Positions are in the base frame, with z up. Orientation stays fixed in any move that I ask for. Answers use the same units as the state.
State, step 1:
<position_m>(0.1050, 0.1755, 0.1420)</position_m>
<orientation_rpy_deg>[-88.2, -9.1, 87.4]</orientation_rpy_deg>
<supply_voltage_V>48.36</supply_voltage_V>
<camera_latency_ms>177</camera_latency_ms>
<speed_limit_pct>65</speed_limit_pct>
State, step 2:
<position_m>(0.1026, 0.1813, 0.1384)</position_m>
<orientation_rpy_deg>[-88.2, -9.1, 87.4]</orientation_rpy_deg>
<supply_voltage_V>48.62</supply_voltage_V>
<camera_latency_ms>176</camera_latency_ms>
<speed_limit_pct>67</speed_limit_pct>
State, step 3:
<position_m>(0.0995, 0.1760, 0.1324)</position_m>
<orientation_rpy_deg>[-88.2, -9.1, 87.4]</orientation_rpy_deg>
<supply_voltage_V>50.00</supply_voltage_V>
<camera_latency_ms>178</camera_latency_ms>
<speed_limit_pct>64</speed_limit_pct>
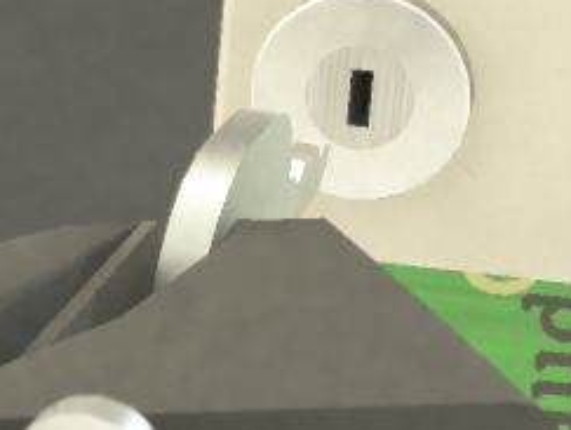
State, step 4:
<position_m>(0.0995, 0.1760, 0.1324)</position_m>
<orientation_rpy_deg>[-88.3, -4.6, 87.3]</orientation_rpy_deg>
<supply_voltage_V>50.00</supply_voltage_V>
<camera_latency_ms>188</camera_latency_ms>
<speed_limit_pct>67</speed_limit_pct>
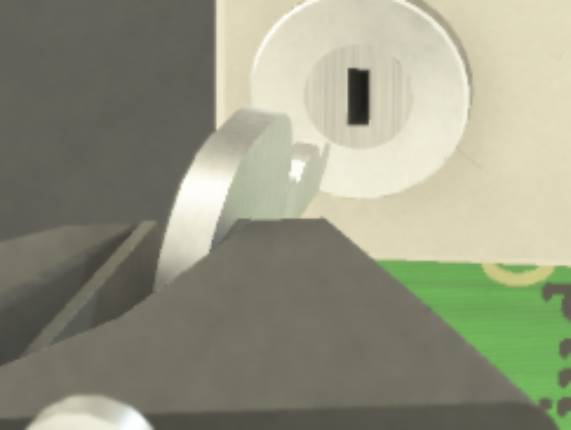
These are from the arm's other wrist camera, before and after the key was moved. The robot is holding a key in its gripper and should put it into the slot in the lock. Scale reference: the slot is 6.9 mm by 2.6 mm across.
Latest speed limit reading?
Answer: 67%
